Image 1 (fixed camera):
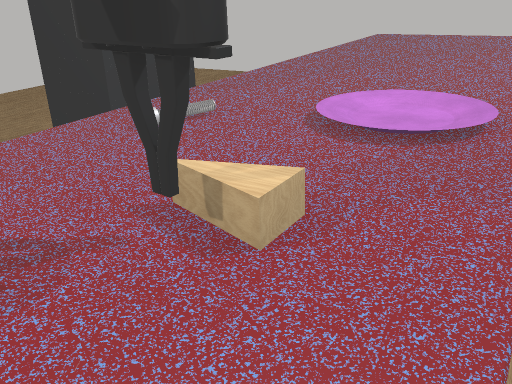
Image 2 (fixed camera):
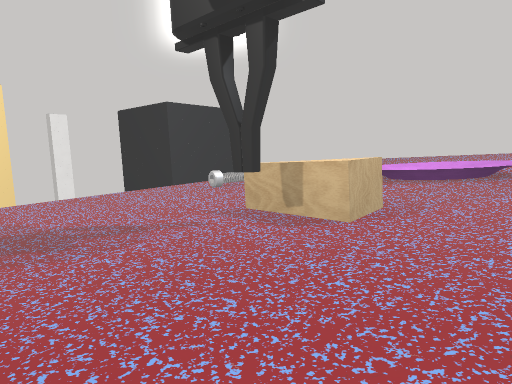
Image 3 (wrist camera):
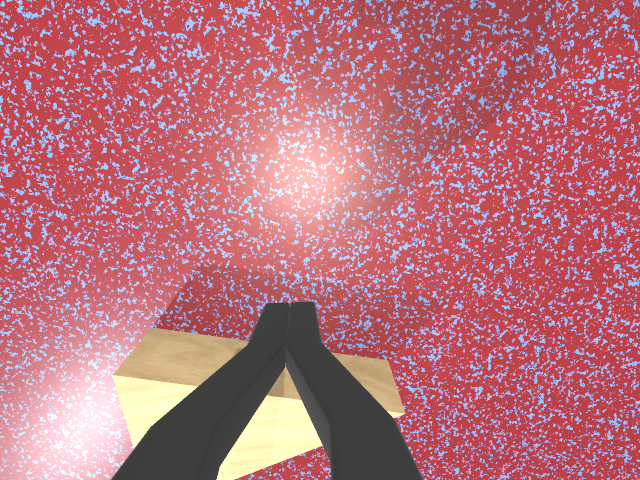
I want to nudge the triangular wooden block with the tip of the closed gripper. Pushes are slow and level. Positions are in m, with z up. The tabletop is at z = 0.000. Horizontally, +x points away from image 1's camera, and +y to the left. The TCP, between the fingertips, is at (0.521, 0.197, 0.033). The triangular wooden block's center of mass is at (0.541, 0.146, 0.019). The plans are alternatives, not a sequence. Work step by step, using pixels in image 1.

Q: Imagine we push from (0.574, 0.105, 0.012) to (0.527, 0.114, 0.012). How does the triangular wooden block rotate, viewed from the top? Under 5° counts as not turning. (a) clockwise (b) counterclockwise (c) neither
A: Center of mass: (242, 197)
Path: (295, 186) to (287, 212)
Looking along the push, its line passes 0.034 m left of the center of mass.
Pushing on the left turns it clockwise.
Answer: a

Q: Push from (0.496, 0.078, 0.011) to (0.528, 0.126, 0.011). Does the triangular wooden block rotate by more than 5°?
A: Center of mass: (242, 197)
Path: (345, 232) to (270, 214)
The line of the push goes through the center of mass.
That leaves almost no lever to turn it.
Answer: No

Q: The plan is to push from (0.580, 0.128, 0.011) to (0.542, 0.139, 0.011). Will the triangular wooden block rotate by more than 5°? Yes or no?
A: Center of mass: (242, 197)
Path: (266, 186) to (252, 206)
Looking along the push, its line passes 0.006 m left of the center of mass.
Pushing on the left turns it clockwise.
Answer: Yes
